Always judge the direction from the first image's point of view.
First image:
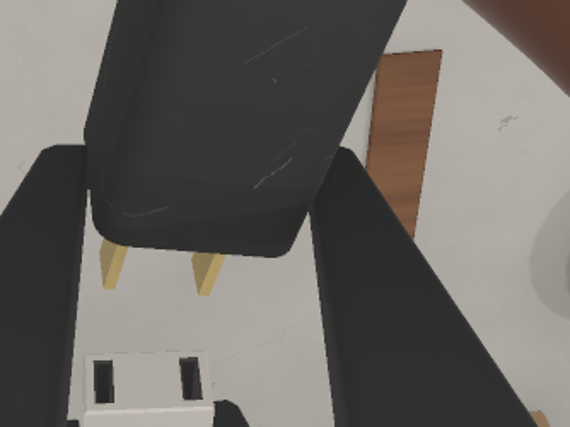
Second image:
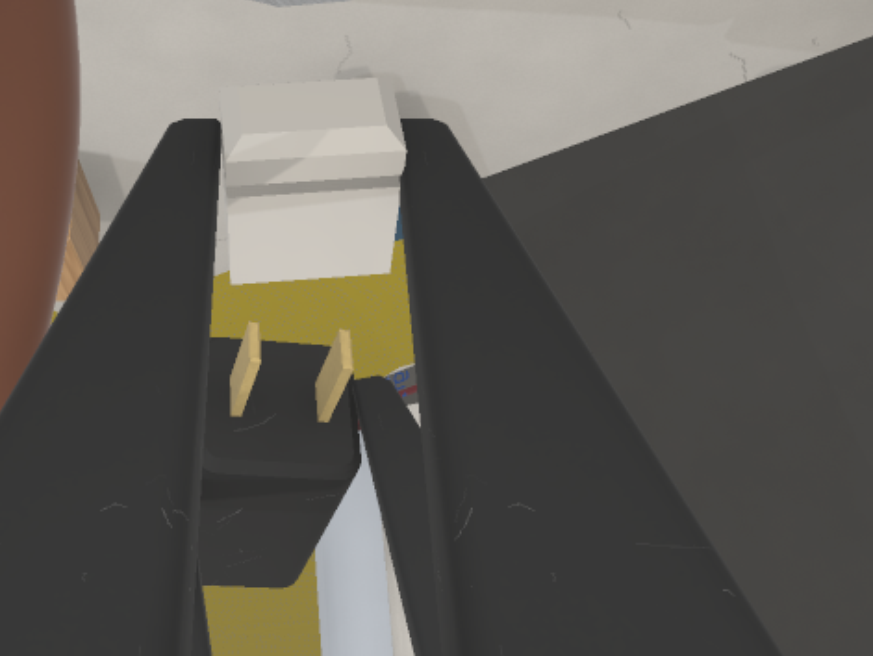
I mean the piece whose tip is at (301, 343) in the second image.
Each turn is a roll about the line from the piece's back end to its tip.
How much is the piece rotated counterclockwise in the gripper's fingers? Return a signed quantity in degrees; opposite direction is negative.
8
